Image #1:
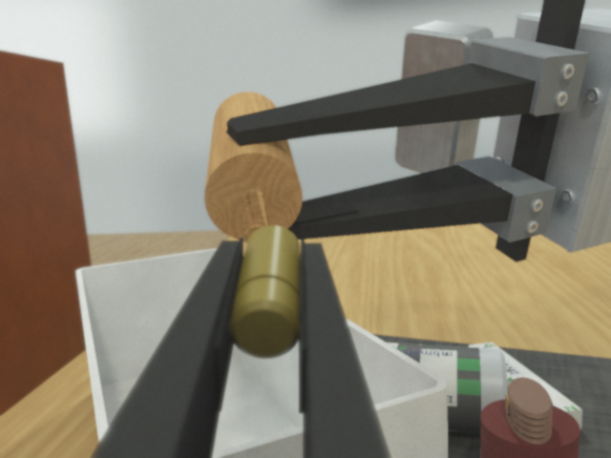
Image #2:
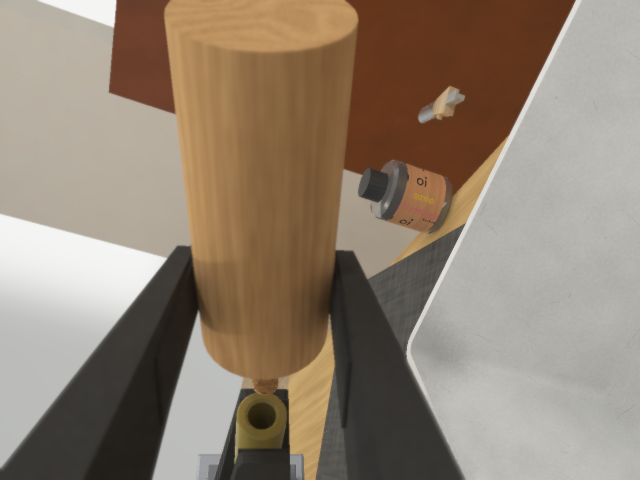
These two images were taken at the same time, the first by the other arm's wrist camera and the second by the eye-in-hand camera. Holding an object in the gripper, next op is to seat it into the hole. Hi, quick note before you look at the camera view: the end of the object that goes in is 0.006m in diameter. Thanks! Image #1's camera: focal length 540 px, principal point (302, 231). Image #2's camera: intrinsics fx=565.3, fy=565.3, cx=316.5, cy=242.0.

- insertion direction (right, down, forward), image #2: [-0.12, 0.66, 0.74]
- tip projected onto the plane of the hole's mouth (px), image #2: (264, 398)
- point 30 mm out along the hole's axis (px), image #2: (270, 346)
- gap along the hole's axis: 6.9 mm
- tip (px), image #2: (265, 384)
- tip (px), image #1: (257, 237)
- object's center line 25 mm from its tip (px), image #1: (253, 192)
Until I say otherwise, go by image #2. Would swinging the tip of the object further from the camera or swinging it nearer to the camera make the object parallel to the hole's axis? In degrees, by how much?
6 degrees further
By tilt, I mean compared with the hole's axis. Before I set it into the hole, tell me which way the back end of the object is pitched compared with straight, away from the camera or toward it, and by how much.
Away from the camera by 6°
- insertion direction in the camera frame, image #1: [0.00, 0.42, -0.91]
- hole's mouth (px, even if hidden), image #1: (273, 249)
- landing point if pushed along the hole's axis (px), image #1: (254, 250)
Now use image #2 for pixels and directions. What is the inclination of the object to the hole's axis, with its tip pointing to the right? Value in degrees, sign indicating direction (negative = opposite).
4
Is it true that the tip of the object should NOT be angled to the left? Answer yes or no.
no
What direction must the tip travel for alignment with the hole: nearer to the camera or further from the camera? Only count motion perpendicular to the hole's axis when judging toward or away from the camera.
nearer
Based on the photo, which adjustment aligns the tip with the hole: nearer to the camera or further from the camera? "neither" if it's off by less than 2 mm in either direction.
nearer
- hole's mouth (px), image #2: (262, 414)
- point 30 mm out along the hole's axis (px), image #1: (278, 199)
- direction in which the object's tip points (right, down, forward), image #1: [0.11, 0.47, -0.87]
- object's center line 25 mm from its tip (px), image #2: (265, 312)
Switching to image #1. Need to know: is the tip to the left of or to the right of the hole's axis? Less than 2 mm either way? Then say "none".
left
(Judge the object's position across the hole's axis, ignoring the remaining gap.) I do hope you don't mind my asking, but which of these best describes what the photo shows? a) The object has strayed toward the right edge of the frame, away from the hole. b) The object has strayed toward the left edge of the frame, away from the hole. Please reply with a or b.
b
